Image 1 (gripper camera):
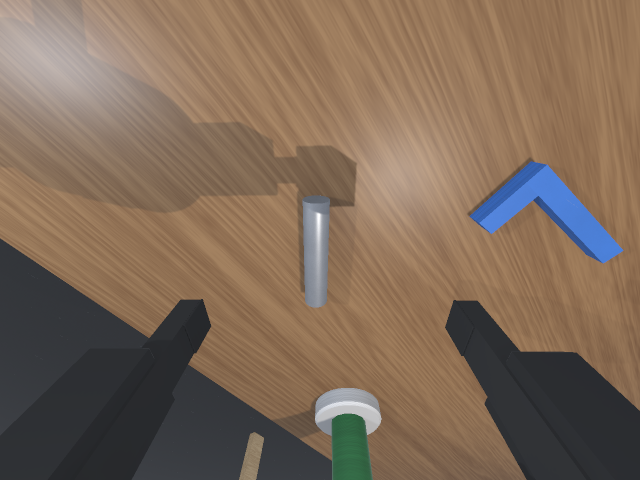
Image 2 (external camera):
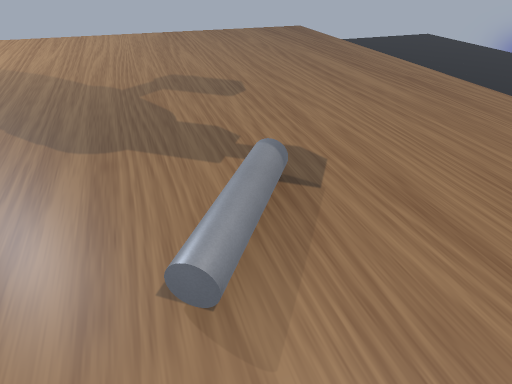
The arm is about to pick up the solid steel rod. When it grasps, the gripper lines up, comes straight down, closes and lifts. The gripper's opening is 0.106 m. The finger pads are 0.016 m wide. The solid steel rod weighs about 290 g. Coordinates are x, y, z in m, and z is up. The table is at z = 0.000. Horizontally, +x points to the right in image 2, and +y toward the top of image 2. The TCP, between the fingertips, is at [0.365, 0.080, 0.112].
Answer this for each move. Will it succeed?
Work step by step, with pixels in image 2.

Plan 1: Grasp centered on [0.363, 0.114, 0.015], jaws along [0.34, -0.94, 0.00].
Open fingertips: [242, 109] and [308, 183]
Their height above the table: 0.015 m
Way in: clear.
The fingers overlap it by 0.006 m from their tips.
They only catch its edge, so the first finger pushes it aside.
Answer: No.
